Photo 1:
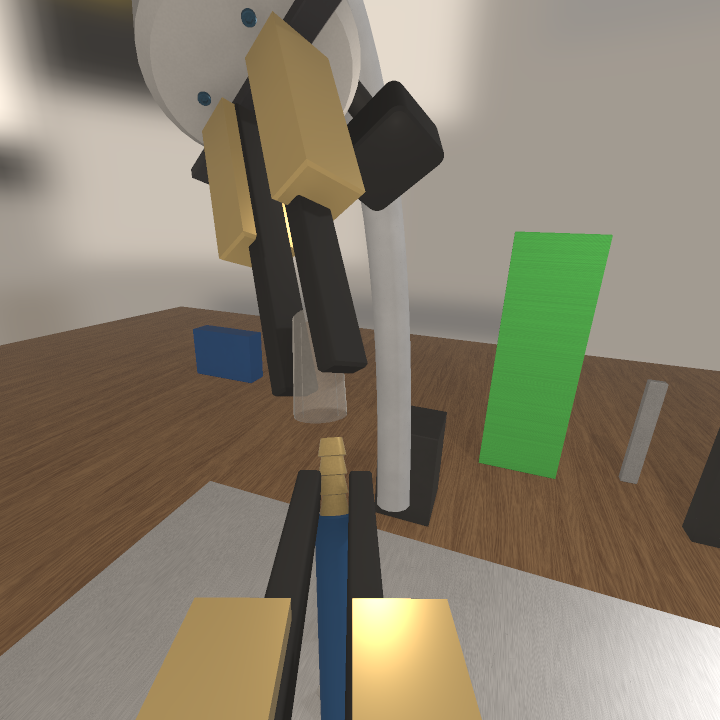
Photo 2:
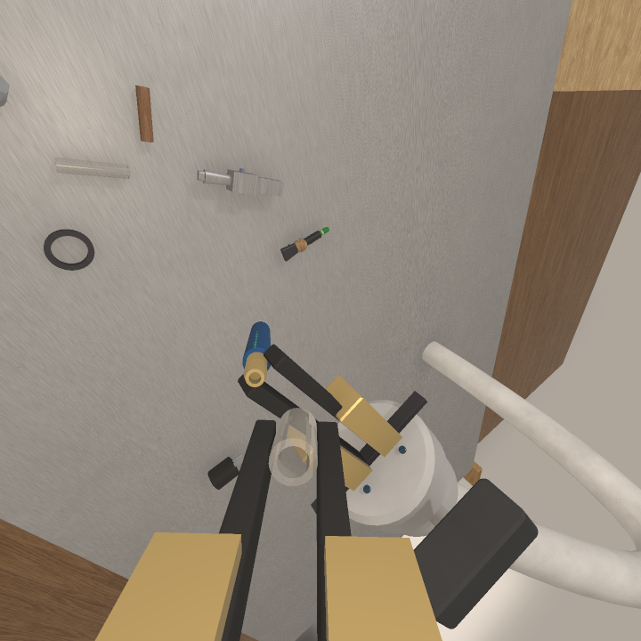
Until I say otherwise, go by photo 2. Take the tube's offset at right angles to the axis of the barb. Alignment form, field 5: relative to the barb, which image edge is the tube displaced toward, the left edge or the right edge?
Right edge
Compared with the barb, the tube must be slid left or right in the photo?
Left
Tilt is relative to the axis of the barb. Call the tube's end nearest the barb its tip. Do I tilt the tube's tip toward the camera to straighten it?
Yes.
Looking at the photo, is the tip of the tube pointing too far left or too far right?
It's pointing too far right.
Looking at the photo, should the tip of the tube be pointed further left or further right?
It should be pointed further left.
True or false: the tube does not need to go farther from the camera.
True
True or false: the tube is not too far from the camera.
False
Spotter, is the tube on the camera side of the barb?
No
